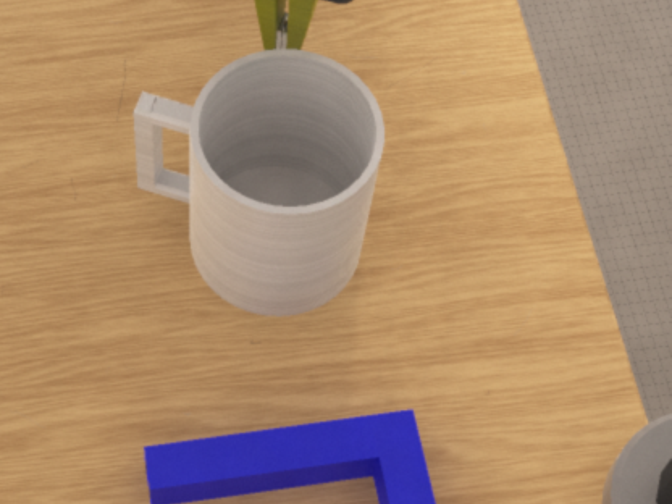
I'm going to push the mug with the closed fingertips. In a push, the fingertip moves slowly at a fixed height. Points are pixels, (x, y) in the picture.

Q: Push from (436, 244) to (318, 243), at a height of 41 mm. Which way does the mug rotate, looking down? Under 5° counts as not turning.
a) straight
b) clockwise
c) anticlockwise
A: b
